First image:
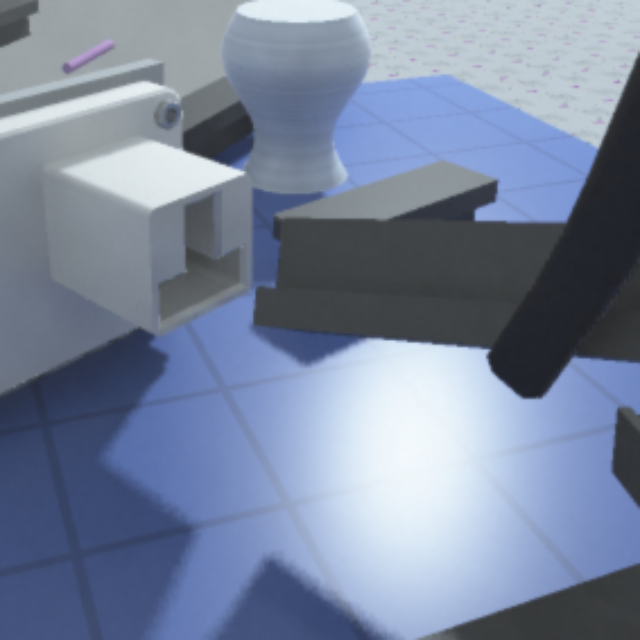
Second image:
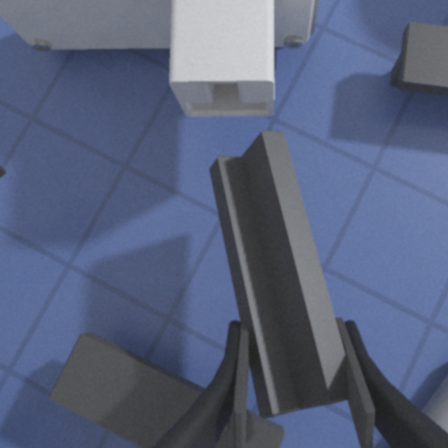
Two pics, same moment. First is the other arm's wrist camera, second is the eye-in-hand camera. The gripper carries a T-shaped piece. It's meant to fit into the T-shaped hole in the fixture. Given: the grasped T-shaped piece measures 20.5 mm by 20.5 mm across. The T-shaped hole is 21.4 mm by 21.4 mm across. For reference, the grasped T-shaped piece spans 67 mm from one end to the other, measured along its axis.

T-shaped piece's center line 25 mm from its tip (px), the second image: [276, 233]
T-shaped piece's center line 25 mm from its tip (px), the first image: [409, 281]
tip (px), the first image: [284, 274]
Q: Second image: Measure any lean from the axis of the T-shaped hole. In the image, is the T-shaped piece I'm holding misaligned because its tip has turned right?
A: No
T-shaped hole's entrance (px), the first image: [204, 253]
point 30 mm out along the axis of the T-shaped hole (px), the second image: [224, 208]
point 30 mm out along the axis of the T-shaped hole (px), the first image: [326, 307]
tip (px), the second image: [255, 149]
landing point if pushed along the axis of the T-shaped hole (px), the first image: [234, 252]
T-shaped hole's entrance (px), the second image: [225, 100]
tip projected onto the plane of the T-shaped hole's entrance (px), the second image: [255, 103]
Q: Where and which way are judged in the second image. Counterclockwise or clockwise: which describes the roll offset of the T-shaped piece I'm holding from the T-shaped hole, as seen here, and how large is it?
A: Clockwise, 29°.
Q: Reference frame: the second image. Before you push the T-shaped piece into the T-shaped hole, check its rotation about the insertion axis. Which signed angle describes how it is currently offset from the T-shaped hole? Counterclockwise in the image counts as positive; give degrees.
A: -29°
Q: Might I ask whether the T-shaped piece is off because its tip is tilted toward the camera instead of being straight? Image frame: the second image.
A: No
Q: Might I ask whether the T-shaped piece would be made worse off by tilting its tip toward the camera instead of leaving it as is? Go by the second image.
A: No
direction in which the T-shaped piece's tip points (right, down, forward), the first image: [-0.84, 0.00, 0.54]
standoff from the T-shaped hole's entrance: 1.3 cm
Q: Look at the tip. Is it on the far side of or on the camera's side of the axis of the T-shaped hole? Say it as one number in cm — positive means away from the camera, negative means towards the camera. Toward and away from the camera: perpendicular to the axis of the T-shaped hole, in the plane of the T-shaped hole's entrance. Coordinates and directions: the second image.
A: 0.2
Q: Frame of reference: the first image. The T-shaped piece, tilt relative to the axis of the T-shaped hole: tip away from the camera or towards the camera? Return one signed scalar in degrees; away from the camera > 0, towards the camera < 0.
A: -4
